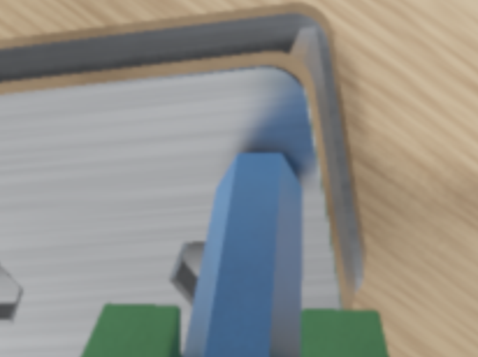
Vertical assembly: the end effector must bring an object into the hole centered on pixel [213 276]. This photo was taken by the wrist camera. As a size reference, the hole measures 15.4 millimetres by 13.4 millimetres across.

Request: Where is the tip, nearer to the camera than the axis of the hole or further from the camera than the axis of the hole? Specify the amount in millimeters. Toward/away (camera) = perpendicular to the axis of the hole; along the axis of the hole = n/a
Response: 22 mm nearer

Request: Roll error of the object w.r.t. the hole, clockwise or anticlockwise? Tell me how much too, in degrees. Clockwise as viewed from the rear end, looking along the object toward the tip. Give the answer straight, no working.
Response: 9° clockwise

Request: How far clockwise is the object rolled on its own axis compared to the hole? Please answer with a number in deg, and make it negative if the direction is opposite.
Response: 9

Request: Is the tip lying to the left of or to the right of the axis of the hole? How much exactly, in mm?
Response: 2 mm right

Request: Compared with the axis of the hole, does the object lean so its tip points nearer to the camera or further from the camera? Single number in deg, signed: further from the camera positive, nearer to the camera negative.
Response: 5

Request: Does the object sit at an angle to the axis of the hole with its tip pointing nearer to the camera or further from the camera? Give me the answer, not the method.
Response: Further

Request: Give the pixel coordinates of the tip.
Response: (259, 188)

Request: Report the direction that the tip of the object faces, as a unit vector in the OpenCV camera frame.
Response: [0.07, -0.30, 0.95]

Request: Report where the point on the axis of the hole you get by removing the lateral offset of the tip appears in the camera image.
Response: (210, 284)

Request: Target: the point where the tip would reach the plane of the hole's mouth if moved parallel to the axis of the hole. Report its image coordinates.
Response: (262, 182)

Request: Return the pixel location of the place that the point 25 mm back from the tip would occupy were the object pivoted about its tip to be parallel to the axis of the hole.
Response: (234, 255)
